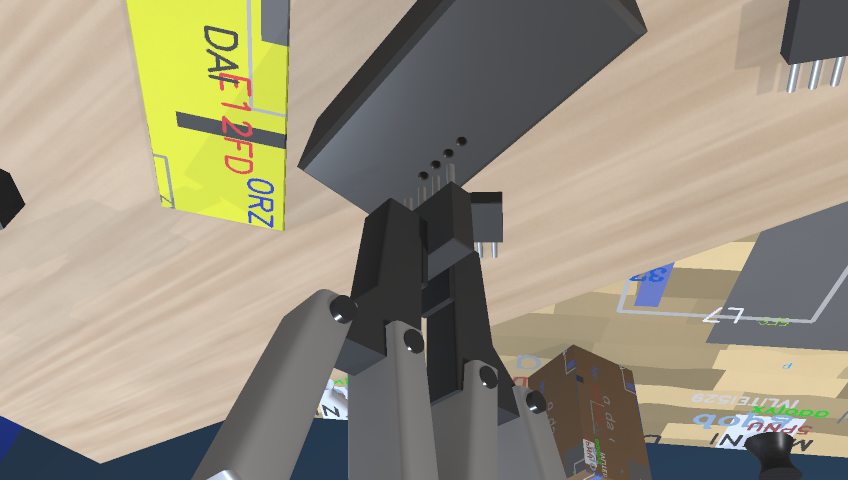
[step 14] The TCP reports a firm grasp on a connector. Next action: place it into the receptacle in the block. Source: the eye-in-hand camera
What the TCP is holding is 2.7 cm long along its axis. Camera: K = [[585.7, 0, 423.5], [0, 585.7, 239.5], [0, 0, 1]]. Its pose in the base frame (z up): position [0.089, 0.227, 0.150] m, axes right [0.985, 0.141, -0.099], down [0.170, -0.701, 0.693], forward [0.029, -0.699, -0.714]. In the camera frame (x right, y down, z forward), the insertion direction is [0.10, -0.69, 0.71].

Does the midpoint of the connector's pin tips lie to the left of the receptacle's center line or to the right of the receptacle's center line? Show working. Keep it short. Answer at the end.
Leading end at (428, 183), receptacle at (442, 159)
Gap along the axis ≈ 10.2 mm
Pushed straight in, it lands at (432, 159)
Its miss has a component of 9.7 px to the left
Scale that way ≈ 3.83 px/mm
Offset = 9.7 / 3.83 = 2.5 mm
Answer: Left

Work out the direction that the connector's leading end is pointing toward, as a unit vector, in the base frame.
[-0.11, 0.06, -0.99]

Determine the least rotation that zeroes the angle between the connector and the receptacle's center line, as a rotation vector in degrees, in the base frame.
[-3, -6, 0]

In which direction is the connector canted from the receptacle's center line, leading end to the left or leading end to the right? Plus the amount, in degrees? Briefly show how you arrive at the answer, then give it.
Leading end at (428, 183)
20 mm back along its center line: (429, 244)
If it were straight, that would be at (420, 239)
The difference has a component of 9.3 px to the right
At about 4.44 px/mm, that's 9.3 / 4.44 = 2.1 mm
Its rear end leans asin(2.1 / 20) = 6° that way, so its leading end points to the left
Answer: Left, 6 degrees

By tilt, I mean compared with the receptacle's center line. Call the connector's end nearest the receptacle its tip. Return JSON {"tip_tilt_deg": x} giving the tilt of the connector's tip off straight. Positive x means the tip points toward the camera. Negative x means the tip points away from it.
{"tip_tilt_deg": 4}

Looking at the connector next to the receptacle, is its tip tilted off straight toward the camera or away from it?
Its tip is tilted off toward the camera.

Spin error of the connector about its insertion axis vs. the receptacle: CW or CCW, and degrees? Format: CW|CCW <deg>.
CW 3

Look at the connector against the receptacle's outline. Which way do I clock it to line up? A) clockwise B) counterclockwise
B

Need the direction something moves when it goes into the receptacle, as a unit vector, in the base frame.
[0.00, 0.00, -1.00]

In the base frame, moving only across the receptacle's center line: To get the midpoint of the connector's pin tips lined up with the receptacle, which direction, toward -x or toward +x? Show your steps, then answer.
Move to the right ≈ 2.5 mm, along [1.00, 0.05, 0.00]
Move further from the camera ≈ -0.4 mm, along [0.05, -1.00, 0.00]
x: 2.5 × 1.0 + -0.4 × 0.05 = 2.5 mm
Answer: +x
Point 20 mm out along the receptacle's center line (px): (435, 209)
